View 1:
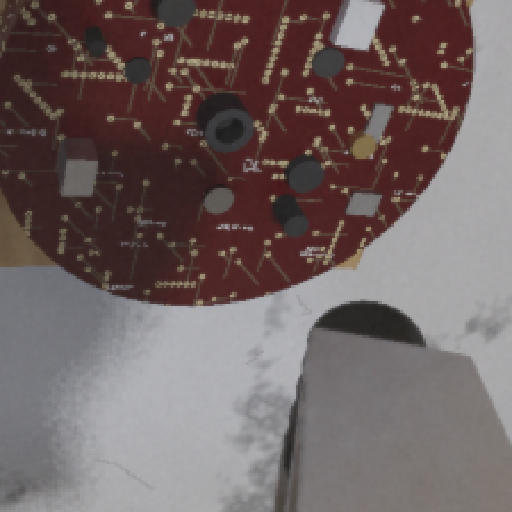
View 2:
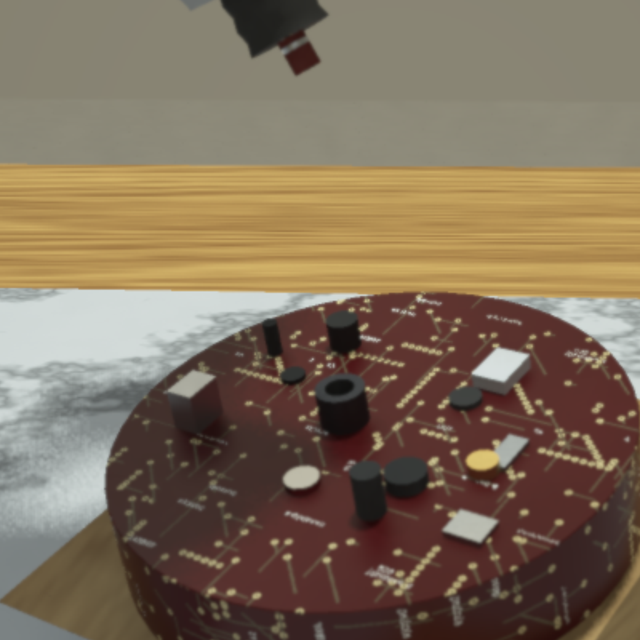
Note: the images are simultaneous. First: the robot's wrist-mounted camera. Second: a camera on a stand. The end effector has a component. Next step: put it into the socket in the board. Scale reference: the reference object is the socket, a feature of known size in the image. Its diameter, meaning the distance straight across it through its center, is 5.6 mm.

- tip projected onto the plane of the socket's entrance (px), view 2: (359, 374)
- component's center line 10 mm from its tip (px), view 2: (278, 16)
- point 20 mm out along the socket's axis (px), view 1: (261, 188)

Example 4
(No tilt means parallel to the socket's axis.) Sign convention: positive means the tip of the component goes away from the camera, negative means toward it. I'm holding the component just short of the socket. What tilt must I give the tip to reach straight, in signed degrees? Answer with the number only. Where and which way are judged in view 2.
22

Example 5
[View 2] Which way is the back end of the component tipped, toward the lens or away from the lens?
Away from the lens

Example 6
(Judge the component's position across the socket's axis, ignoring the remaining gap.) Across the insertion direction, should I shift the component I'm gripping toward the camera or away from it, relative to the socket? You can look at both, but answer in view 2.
I should shift it toward the camera.
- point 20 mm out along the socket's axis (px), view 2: (322, 292)
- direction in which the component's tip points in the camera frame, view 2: [0.49, 0.87, 0.08]

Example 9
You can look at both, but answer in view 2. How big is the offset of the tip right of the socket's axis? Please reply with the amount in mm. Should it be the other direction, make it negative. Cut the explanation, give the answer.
4.0

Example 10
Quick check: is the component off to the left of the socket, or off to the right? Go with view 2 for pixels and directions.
It's off to the right.
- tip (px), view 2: (308, 69)
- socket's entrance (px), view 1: (229, 131)
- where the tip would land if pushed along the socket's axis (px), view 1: (242, 107)
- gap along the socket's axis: 60.2 mm
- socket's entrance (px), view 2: (339, 387)
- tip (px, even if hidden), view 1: (369, 325)

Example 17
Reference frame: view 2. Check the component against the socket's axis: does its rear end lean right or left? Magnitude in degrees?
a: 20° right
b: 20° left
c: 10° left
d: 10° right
b

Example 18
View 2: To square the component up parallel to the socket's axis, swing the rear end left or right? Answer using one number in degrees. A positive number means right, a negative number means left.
20
